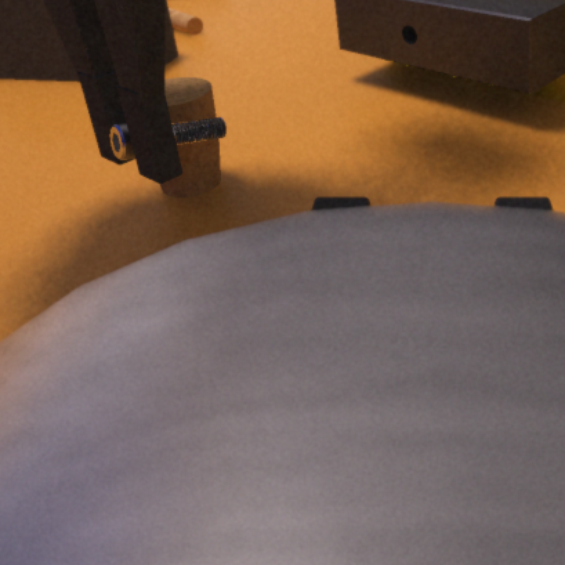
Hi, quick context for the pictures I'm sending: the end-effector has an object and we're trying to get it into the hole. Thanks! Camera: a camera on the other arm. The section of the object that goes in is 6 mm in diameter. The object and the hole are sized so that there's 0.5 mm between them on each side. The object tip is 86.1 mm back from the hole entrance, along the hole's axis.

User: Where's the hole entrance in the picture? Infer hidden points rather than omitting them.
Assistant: (409, 34)
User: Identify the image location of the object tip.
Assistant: (222, 127)
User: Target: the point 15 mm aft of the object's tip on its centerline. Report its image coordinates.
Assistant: (169, 134)
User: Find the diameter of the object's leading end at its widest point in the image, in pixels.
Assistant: 21
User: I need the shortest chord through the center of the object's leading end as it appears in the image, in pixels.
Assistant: 9
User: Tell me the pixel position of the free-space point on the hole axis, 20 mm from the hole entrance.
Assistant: (371, 50)
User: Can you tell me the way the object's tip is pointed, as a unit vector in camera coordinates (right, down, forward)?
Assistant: [0.74, -0.18, 0.65]
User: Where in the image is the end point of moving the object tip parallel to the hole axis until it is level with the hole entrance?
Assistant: (419, 42)
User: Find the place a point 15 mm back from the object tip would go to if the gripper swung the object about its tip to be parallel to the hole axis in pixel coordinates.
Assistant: (176, 147)
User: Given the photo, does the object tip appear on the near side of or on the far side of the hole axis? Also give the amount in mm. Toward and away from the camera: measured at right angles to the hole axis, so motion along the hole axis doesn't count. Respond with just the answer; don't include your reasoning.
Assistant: 3.2 mm to the near side
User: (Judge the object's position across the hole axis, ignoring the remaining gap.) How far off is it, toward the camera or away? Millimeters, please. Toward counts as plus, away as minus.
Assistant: +3.2 mm
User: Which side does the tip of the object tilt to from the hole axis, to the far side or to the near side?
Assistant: Near side
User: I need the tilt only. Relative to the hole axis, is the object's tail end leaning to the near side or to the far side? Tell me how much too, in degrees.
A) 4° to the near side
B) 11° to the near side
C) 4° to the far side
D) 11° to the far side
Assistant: C
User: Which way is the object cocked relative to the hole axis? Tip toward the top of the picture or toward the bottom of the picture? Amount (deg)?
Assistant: 14° down
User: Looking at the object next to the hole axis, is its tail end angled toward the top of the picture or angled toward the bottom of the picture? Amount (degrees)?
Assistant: 14° up
